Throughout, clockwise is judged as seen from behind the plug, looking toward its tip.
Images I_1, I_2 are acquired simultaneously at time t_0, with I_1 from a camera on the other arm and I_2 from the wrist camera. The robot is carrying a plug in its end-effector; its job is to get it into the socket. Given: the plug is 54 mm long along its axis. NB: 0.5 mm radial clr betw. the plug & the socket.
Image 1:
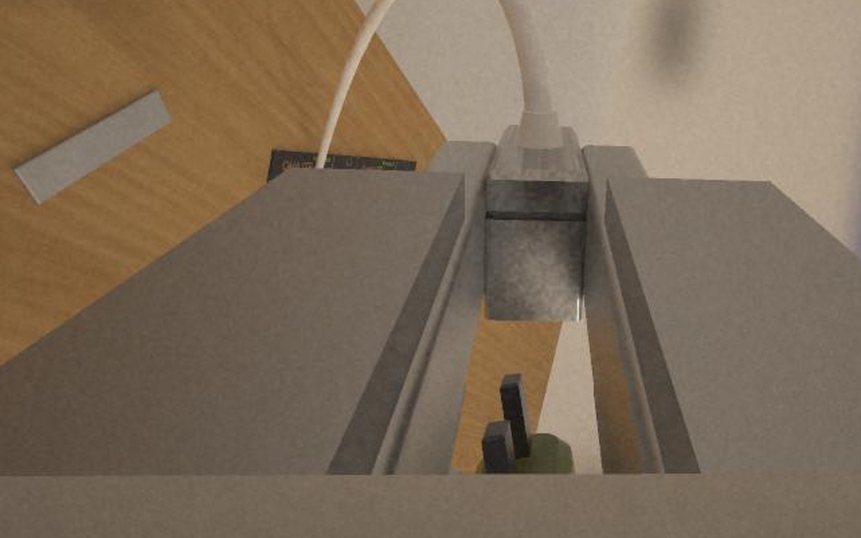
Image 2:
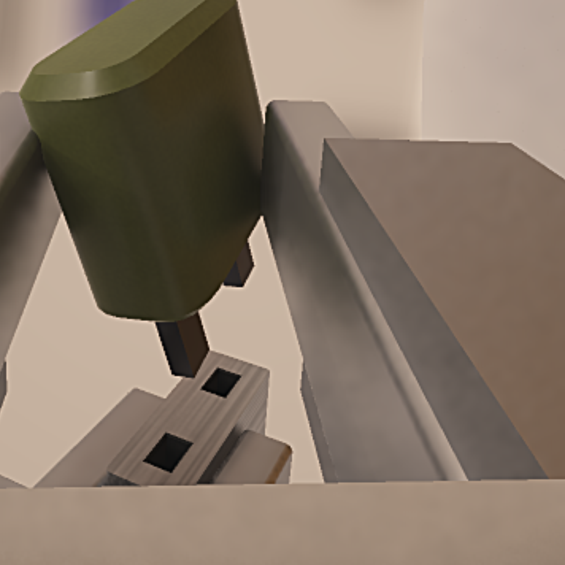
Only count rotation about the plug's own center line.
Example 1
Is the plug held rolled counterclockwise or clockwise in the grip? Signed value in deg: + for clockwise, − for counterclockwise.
26
